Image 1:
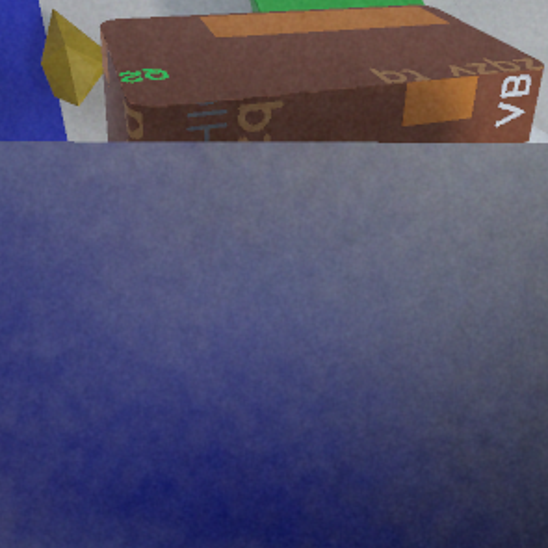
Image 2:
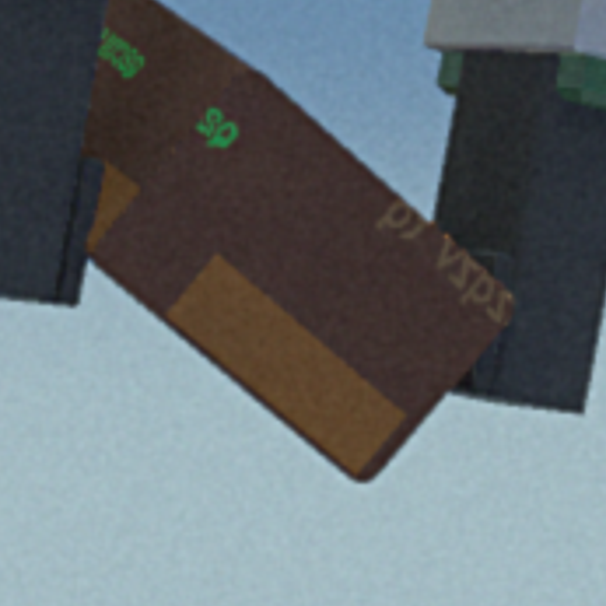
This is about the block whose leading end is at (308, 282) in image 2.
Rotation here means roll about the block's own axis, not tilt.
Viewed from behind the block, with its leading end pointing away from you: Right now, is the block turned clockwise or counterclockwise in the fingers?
Counterclockwise
